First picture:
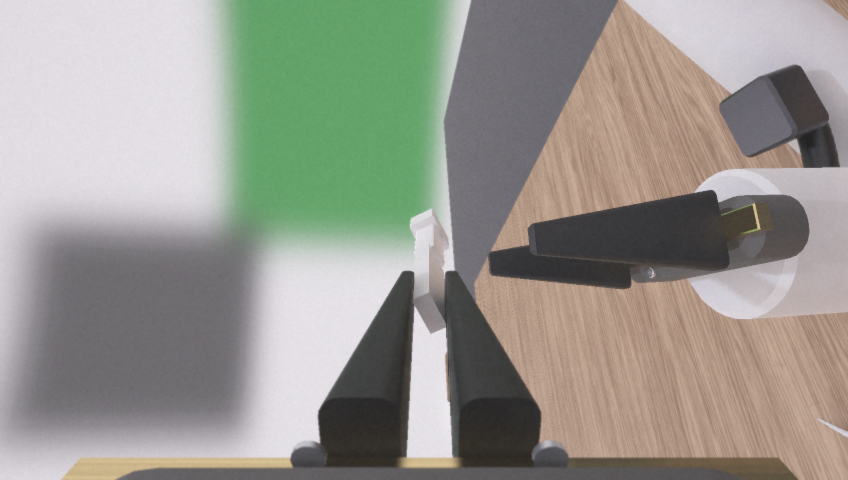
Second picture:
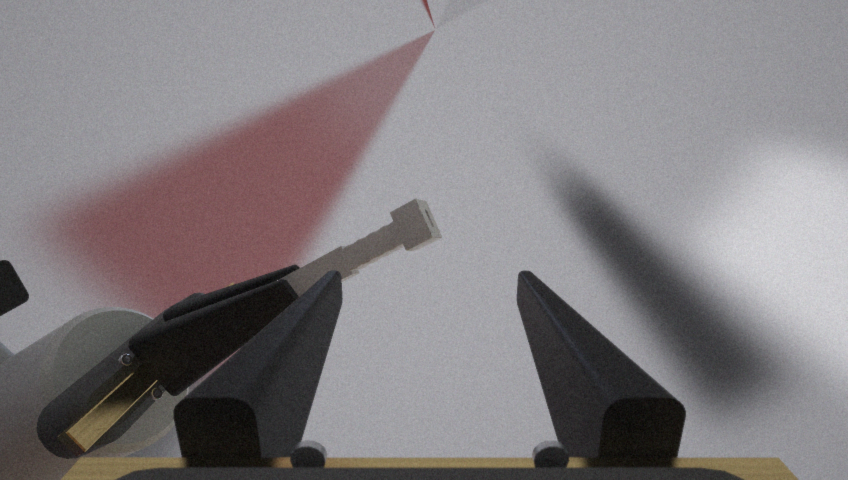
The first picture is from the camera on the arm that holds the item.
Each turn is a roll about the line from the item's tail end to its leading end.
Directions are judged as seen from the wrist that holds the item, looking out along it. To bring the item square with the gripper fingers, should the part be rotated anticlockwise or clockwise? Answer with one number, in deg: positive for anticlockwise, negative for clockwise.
-26.4
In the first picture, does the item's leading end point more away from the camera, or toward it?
Away
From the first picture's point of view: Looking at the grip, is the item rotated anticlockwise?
Yes
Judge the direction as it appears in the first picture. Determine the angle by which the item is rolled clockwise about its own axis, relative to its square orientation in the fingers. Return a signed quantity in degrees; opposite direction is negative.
-26.4
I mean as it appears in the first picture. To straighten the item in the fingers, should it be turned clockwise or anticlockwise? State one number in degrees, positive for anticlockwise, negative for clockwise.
-26.4
